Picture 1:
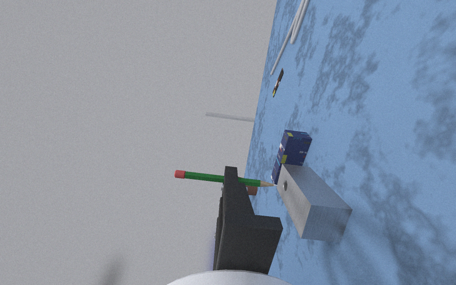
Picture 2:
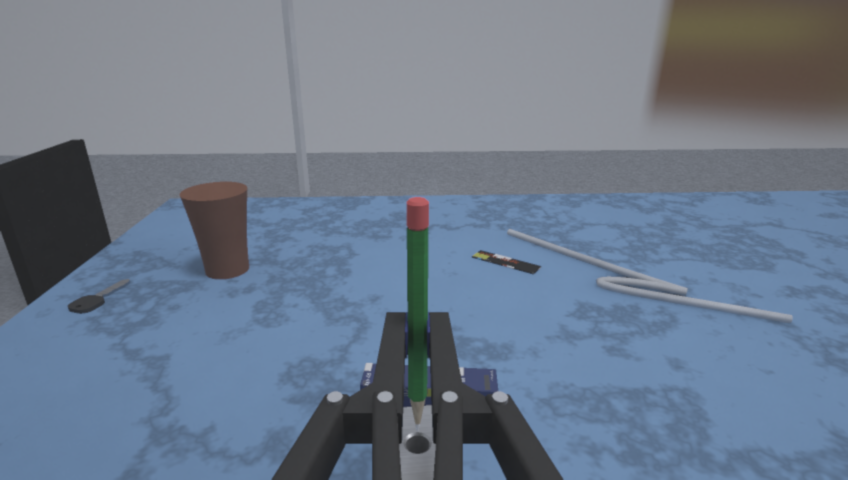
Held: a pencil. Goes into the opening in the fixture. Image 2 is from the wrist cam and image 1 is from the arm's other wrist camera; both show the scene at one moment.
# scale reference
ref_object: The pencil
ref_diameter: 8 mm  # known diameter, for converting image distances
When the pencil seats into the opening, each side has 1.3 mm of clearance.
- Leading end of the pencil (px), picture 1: [277, 185]
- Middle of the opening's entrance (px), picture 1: [285, 185]
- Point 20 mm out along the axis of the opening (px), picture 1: [266, 183]
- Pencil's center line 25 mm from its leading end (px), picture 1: [254, 182]
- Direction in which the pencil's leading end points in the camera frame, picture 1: [0.99, 0.12, 0.05]
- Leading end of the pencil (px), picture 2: [417, 431]
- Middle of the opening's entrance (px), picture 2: [417, 442]
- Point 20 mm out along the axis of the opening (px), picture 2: [417, 407]
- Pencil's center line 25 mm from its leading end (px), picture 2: [417, 384]
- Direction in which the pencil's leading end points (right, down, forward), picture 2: [0.00, 0.92, 0.40]
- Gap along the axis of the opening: 7.8 mm
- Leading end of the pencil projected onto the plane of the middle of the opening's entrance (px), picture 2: [417, 444]
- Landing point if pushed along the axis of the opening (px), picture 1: [285, 186]
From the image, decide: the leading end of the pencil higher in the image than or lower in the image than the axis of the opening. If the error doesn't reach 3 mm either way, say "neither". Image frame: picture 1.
neither
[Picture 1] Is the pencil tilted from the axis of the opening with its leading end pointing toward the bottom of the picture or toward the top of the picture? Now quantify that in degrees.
0°
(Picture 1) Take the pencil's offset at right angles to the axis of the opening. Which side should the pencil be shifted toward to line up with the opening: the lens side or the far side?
the far side
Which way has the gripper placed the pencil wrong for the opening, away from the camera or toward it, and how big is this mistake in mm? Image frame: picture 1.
Toward the camera, 0.9 mm.
